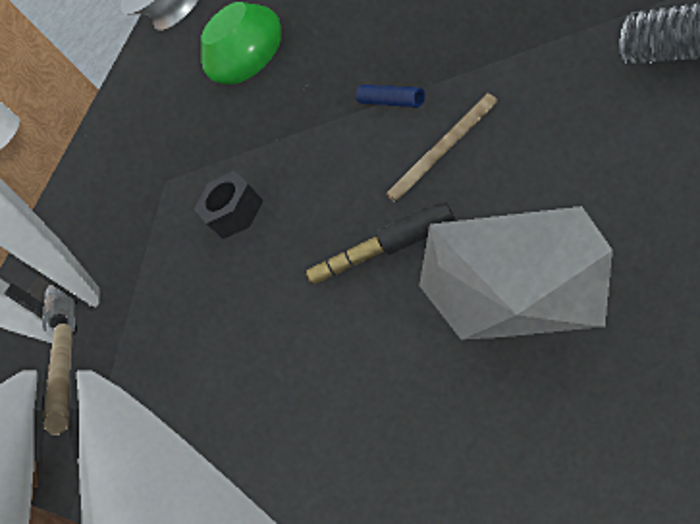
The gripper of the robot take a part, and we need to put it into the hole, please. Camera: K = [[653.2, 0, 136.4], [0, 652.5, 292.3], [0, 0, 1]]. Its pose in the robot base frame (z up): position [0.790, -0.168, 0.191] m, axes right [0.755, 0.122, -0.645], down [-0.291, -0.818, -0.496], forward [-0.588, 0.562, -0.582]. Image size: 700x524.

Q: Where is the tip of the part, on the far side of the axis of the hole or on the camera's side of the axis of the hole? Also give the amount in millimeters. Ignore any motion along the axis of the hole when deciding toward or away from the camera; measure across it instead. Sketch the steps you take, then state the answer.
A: Tip at (63, 332), hole at (58, 323)
Gap along the axis ≈ 6.2 mm
Pushed straight in, it lands at (63, 323)
Its miss has a component of 0.3 px towards the camera
Scale that way ≈ 3.51 px/mm
Offset = 0.3 / 3.51 = 0.1 mm
Answer: camera's side, 0.1 mm

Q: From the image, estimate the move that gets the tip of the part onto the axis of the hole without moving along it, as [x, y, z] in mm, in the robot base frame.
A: [-0.8, -0.2, 0.8]

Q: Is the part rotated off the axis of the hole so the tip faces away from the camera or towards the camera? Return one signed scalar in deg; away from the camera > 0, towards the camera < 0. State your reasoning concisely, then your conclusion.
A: If it were straight, the part would be seen about 22° from end-on
It's seen about 20° from end-on
Its tail end leans 22 - 20 = 2° towards the camera, so its tip points away from the camera
Answer: 2

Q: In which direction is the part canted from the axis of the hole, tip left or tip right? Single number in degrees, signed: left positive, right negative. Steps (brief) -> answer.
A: Tip at (63, 332)
50 mm back along its center line: (55, 423)
If it were straight, that would be at (61, 433)
The difference has a component of 6.3 px left
At about 5.46 px/mm, that's 6.3 / 5.46 = 1.2 mm
Its tail end leans asin(1.2 / 50) = 1° that way, so its tip points right
Answer: -1

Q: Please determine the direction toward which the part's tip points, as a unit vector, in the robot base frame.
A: [-0.54, 0.76, -0.37]

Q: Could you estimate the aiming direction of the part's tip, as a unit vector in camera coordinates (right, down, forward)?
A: [-0.08, -0.28, 0.96]
